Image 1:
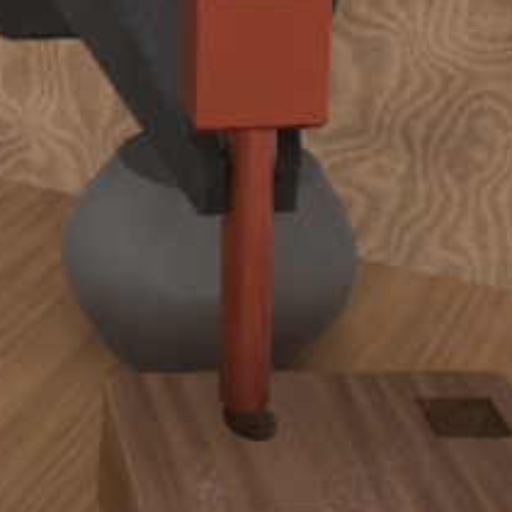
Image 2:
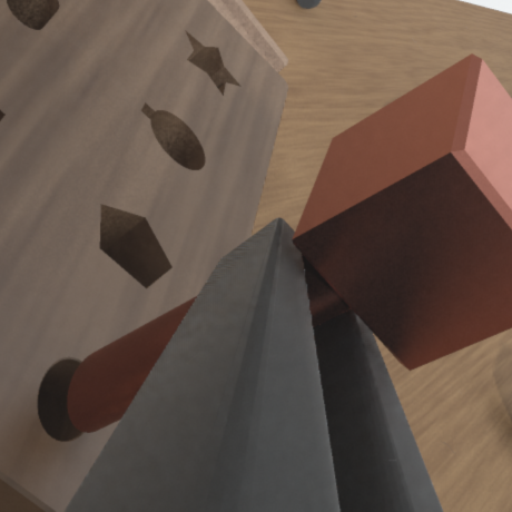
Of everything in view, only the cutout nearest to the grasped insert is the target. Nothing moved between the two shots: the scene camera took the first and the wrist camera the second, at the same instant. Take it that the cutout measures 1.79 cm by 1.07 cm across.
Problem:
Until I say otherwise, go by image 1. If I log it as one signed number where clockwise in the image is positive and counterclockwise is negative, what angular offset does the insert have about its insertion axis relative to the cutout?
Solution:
2°

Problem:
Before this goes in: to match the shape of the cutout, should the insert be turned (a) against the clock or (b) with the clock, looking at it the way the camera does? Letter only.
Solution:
a

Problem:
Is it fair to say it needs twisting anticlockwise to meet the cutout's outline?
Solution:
Yes

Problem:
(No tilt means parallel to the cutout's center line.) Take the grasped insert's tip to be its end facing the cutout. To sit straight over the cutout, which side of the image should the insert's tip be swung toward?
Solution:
Left

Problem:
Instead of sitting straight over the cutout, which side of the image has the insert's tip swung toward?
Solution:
Right

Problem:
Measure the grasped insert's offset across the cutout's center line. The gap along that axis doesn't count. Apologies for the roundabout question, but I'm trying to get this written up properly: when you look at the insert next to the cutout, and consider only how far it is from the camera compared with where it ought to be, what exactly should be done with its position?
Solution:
Move it farther from the camera

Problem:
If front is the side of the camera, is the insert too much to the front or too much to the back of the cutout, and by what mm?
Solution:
Too much to the front, 0.7 mm.

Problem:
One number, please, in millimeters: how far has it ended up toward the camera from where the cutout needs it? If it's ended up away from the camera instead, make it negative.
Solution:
+0.7 mm

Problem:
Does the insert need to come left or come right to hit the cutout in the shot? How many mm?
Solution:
Right, 1.9 mm

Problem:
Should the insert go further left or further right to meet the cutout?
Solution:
right

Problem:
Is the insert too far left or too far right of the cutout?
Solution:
left

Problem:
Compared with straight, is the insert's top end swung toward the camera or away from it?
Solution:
The top end is swung away from the camera.

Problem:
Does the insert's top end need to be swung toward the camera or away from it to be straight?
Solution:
The top end needs to be swung toward the camera.

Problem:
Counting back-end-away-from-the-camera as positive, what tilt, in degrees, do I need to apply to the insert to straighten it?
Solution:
-7 degrees
